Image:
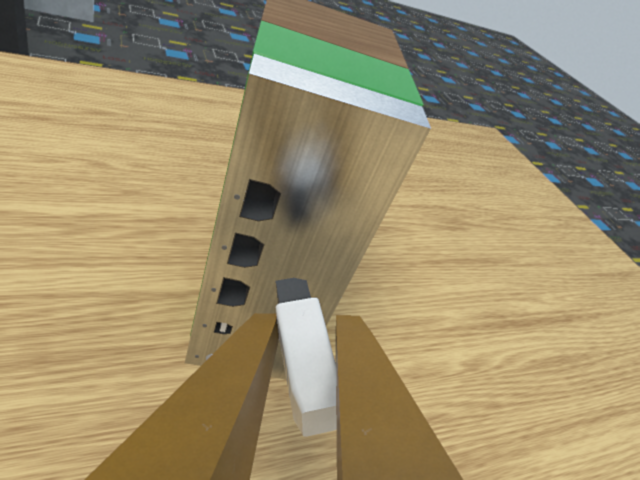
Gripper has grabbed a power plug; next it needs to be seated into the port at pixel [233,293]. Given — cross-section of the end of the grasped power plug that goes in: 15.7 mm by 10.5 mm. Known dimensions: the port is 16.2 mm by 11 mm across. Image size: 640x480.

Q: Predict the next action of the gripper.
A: Swing the power plug's rear end 11.9° left, pivoting on its tip. Roll it 18.2° clockwise, as seen from its rear end. Shift the power plug 22 mm left and 28 mm away from the camera. Then slide it straight in.
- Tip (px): x=291, y=292
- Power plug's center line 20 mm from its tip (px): x=302, y=341
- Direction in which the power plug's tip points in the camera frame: [-0.21, -0.69, 0.69]
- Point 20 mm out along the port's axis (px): x=227, y=332
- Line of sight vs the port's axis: 48.7°
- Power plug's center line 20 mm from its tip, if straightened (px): x=289, y=340
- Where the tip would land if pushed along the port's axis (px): x=293, y=249
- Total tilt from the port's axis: 12.0°
